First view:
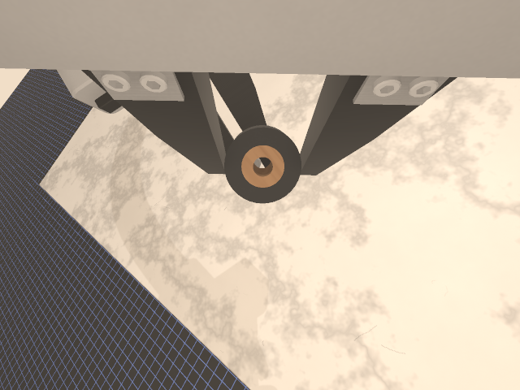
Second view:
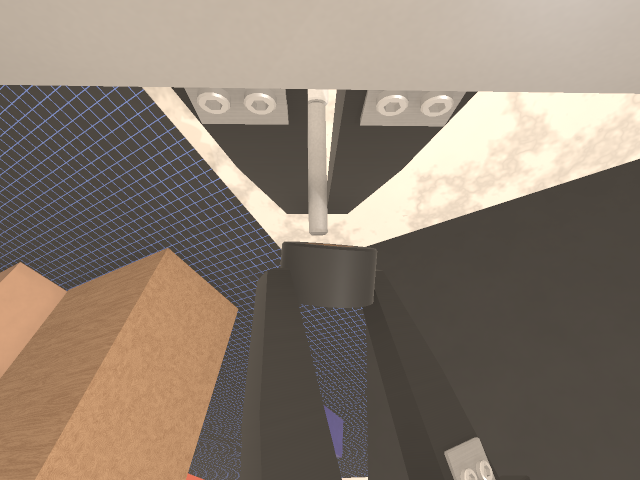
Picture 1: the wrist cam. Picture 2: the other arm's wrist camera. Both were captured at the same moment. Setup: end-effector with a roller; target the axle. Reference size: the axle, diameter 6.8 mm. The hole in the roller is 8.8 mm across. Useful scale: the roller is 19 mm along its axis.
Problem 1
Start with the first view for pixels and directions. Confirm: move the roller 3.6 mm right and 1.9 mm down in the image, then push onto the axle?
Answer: Not yet. That move goes the wrong way. Tilt the roller's rear end 2.4° right and 6.2° up in the image, pivoting on its leading end. Shift the roller 3.6 mm left and 1.9 mm down in the image. Then slide it straight on.
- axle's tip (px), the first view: [254, 162]
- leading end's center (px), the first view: [262, 159]
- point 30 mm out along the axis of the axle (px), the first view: [257, 168]
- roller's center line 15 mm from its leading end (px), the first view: [262, 165]
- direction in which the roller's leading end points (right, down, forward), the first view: [-0.01, -0.29, 0.96]
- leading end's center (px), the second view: [329, 244]
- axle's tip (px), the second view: [318, 235]
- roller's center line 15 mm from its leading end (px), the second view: [326, 286]
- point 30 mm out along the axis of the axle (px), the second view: [319, 319]
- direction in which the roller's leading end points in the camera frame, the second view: [0.08, -1.00, -0.02]
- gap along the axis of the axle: 3.6 mm
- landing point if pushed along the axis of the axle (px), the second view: [329, 234]
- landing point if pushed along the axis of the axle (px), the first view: [261, 159]
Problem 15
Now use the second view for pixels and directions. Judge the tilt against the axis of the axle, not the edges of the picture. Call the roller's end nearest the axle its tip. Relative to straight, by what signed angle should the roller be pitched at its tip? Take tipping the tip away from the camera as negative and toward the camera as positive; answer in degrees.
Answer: -3.8°
